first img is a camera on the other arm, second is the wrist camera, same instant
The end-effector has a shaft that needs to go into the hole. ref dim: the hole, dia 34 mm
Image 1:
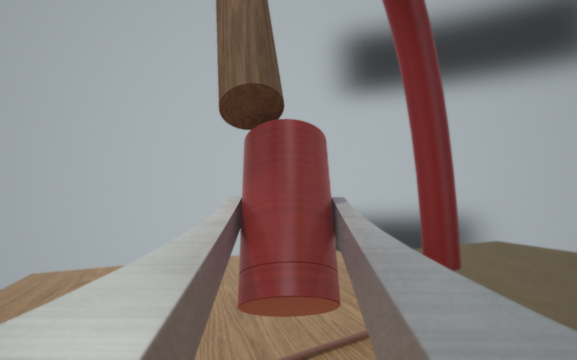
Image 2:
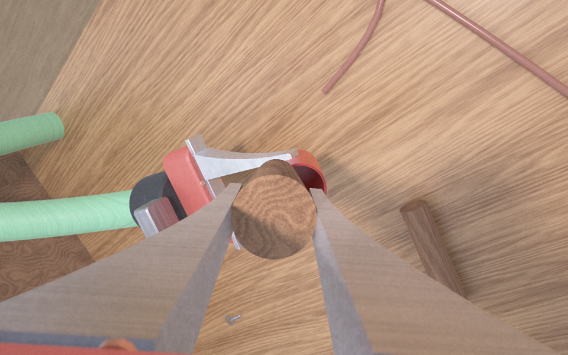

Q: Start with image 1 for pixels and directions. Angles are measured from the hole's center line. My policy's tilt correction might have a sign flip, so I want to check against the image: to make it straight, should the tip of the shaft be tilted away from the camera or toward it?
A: The tip should be tilted away from the camera.

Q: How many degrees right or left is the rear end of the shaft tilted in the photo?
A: 5° left.

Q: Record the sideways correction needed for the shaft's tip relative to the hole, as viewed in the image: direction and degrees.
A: Left, 5°

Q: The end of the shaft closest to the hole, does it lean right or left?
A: It leans right.

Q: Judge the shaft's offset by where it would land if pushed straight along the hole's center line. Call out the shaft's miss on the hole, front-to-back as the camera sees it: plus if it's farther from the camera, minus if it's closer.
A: -11.4 mm

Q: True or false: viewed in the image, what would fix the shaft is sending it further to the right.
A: True
